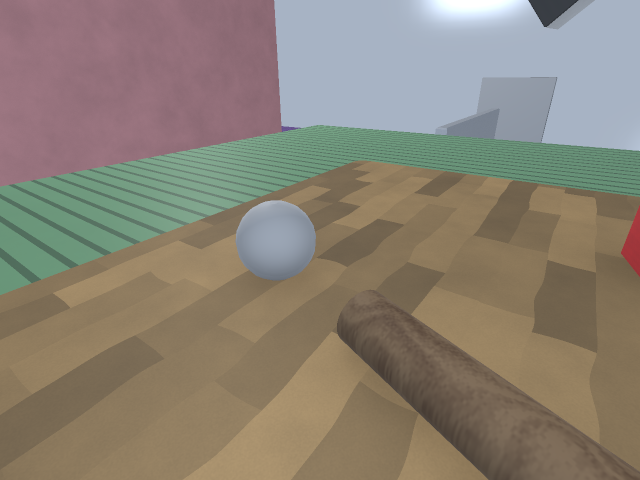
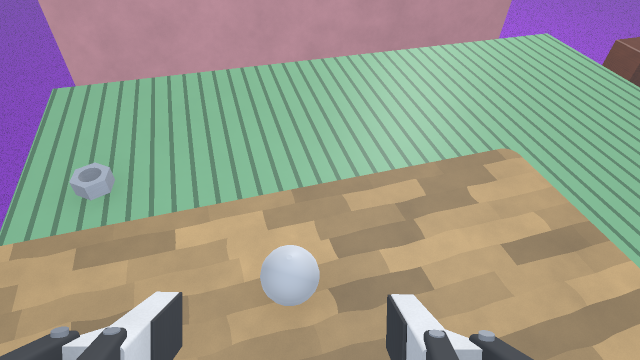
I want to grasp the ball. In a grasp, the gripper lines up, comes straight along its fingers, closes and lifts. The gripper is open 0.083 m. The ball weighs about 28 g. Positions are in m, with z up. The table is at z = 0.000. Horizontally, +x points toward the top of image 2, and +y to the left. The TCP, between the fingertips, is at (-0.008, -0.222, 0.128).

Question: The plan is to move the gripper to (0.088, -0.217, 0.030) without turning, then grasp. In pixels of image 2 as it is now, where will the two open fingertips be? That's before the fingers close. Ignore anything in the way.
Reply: (236, 263) and (346, 264)

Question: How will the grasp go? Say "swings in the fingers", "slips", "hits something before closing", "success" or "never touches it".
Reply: success

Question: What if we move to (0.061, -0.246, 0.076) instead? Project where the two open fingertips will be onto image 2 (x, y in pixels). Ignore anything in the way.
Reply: (266, 257) and (399, 259)

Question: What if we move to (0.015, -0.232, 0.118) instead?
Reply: (221, 283) and (399, 285)

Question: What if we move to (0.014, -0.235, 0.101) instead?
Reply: (231, 306) and (399, 307)

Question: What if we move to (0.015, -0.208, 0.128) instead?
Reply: (163, 271) and (349, 274)

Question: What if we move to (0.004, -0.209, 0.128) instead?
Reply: (160, 292) and (353, 294)

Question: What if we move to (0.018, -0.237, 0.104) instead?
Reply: (236, 294) and (403, 296)

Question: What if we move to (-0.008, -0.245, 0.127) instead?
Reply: (238, 320) and (440, 322)
